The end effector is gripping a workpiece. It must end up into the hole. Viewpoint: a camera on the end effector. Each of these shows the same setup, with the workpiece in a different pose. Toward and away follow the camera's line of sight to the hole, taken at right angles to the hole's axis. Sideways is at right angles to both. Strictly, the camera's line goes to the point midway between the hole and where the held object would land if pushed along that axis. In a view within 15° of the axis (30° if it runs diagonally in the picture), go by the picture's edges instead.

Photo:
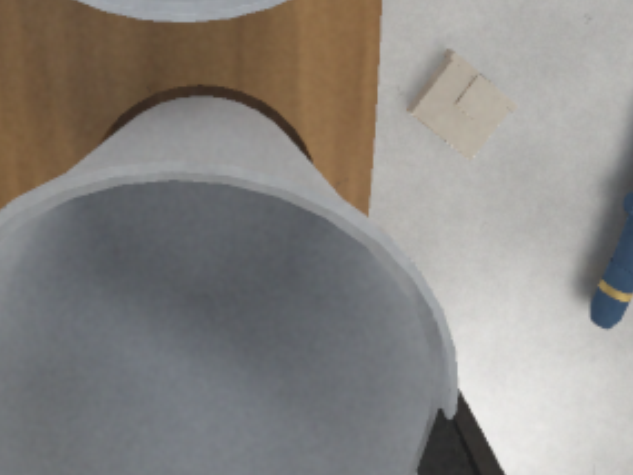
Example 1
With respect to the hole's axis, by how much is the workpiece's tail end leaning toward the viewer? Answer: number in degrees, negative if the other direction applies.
0
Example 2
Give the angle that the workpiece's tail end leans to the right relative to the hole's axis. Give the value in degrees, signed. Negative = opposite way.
0
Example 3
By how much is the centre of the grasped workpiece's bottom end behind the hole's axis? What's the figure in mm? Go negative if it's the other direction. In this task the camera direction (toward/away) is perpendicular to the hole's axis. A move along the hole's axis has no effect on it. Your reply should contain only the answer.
0.0
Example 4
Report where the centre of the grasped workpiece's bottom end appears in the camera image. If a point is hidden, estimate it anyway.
x=201, y=202

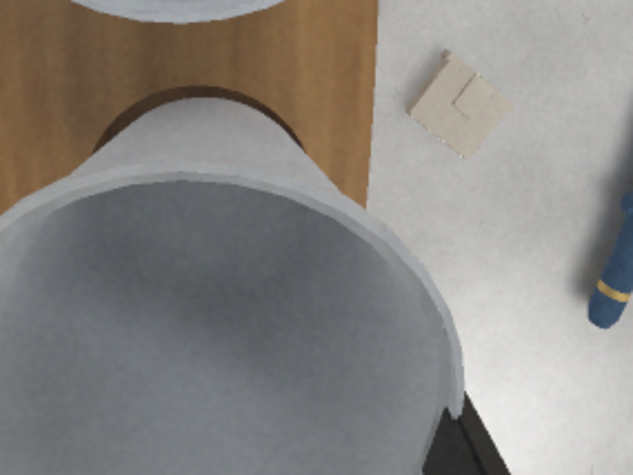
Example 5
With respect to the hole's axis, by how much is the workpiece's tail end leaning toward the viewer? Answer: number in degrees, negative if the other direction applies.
0
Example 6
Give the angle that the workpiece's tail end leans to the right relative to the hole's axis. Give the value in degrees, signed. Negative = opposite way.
0
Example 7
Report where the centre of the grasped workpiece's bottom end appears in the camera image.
x=204, y=203

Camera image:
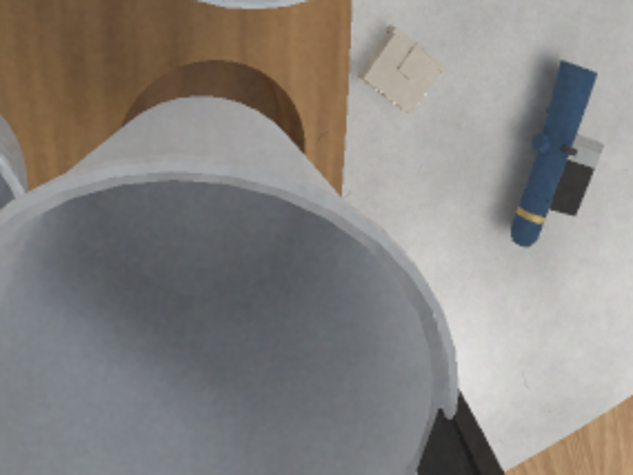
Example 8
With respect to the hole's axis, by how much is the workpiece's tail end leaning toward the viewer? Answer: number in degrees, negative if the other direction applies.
6
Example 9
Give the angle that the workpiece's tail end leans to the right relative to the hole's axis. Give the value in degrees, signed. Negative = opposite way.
-10
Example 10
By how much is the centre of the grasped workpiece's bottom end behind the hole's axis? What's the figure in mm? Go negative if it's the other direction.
-3.8
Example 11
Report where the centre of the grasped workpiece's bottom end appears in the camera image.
x=201, y=202

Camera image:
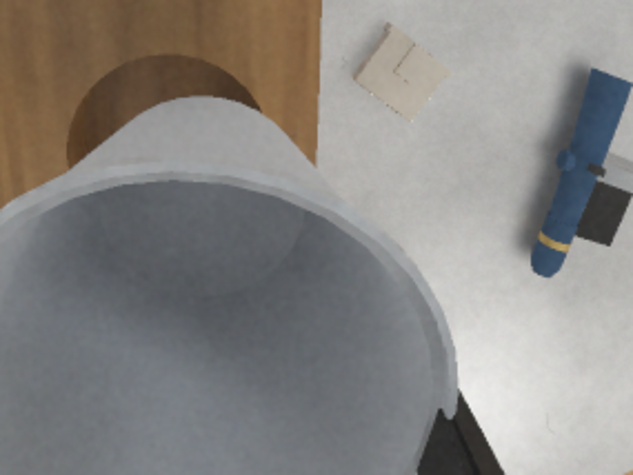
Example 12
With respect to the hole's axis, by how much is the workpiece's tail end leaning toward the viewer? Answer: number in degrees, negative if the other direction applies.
0
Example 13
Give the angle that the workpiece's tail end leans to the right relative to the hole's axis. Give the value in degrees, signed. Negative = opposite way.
-3
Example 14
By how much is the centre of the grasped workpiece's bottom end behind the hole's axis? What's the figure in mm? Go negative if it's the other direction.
2.7
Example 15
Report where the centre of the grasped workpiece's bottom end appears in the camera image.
x=201, y=202

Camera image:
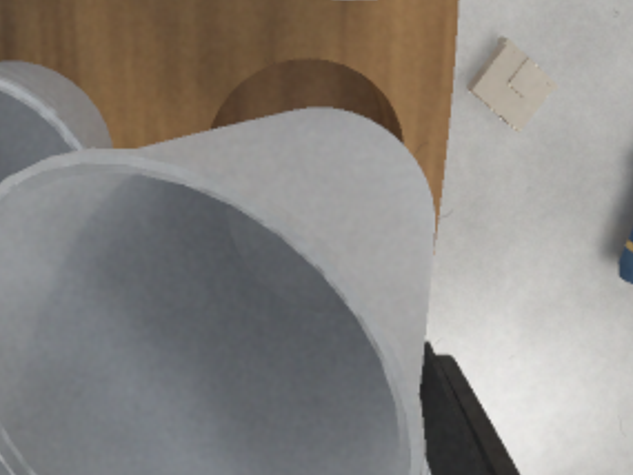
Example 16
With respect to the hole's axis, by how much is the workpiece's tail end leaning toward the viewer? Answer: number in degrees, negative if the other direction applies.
11
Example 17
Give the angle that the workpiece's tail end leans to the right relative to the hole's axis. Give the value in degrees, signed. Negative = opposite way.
-22
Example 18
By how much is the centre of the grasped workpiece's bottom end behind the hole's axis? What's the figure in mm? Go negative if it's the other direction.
2.8
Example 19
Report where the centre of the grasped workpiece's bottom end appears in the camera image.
x=325, y=217

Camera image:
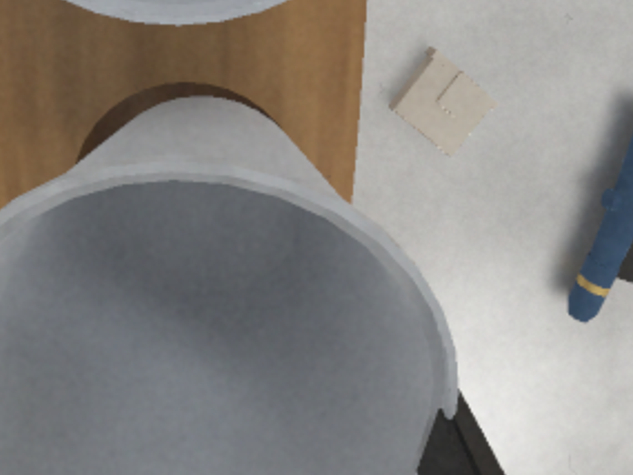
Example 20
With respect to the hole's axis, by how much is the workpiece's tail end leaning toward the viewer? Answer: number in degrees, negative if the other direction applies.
1
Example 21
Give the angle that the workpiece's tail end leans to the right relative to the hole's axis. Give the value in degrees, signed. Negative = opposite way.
-2
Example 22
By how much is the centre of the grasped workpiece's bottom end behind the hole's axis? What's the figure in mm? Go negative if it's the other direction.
0.1
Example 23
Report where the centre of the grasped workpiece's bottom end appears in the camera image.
x=201, y=202

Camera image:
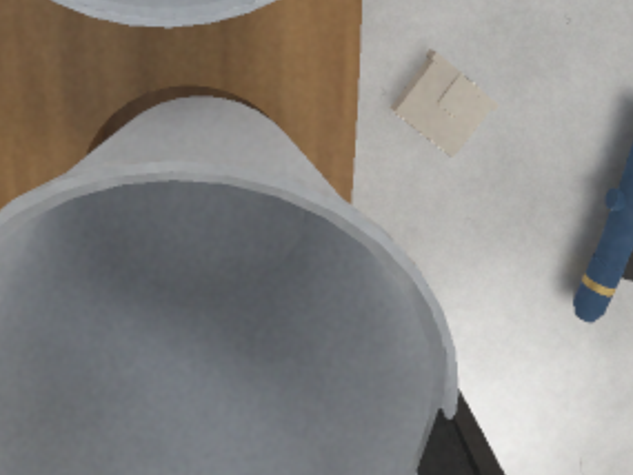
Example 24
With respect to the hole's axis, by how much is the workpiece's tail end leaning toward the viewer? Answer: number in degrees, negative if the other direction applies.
0
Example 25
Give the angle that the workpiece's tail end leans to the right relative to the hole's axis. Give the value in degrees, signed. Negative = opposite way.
0
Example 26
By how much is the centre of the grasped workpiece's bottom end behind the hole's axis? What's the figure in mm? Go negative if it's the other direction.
-1.5
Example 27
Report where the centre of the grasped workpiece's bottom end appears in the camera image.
x=201, y=202

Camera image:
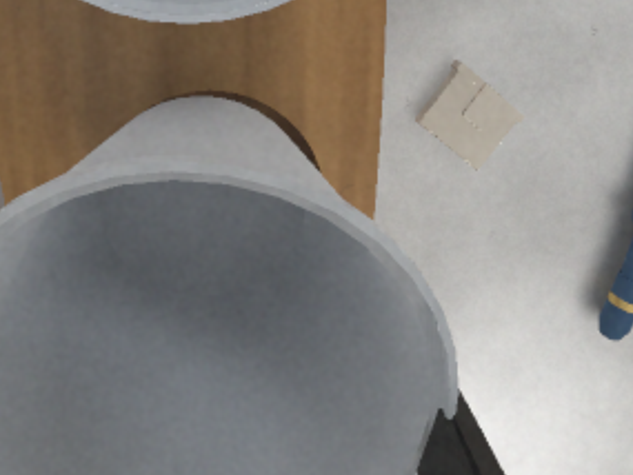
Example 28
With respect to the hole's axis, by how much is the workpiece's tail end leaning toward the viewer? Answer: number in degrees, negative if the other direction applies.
-1
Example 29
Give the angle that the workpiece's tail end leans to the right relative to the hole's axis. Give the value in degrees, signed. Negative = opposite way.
3
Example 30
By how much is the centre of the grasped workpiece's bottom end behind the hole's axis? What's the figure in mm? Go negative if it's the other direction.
-1.5
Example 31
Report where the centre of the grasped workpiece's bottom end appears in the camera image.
x=201, y=202
